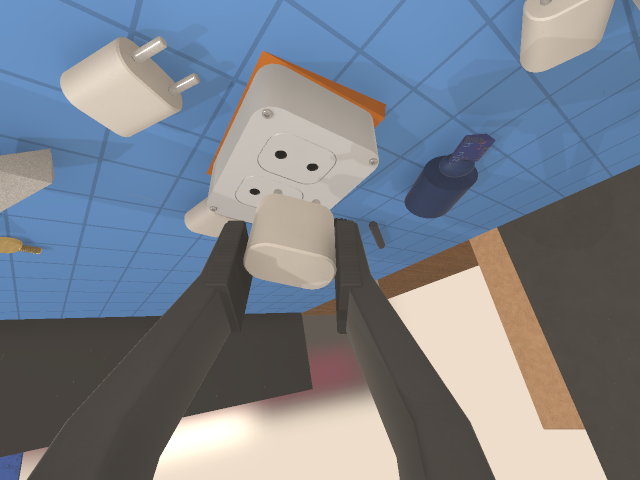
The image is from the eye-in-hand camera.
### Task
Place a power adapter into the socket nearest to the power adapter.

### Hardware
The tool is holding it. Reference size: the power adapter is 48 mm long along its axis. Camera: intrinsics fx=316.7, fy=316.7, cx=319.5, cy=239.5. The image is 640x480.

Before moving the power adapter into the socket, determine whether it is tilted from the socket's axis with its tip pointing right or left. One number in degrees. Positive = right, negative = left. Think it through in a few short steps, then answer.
Tip at (297, 197)
30 mm back along its center line: (293, 237)
If it were straight, that would be at (296, 252)
The difference has a component of 3.5 px left
At about 2.34 px/mm, that's 3.5 / 2.34 = 1.5 mm
Its rear end leans asin(1.5 / 30) = 3° that way, so its tip points right
Answer: 3
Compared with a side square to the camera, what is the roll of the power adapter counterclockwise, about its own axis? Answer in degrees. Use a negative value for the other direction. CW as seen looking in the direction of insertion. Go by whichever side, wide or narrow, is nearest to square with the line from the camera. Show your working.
Across its tip, its midline runs from (273, 191) to (320, 203)
Square to the camera, that would run from (273, 194) to (320, 199)
So it's rolled about 10° clockwise
Answer: -10
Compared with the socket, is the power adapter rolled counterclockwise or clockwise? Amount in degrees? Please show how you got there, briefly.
Across its tip, its midline runs from (273, 191) to (320, 203)
Matched to the socket, that would run from (275, 186) to (317, 207)
So it's rolled about 14° counterclockwise
Answer: counterclockwise, 14°
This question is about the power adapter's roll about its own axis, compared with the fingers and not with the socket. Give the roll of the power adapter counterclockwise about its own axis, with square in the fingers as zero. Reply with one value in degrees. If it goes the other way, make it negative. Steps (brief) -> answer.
Across its tip, its midline runs from (273, 191) to (320, 203)
Square in the fingers, that would run from (273, 197) to (321, 197)
So it's rolled about 18° clockwise
Answer: -18
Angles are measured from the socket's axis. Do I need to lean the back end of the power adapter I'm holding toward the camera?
No.
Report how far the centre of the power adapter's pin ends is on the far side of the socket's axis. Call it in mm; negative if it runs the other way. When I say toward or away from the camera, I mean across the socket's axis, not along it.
-2.7
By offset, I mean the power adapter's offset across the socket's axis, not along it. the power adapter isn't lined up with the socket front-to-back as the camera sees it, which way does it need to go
back, away from the camera
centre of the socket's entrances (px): (297, 161)
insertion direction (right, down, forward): [-0.03, -0.88, 0.48]
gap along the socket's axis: 25.6 mm
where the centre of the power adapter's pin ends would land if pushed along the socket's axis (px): (297, 157)
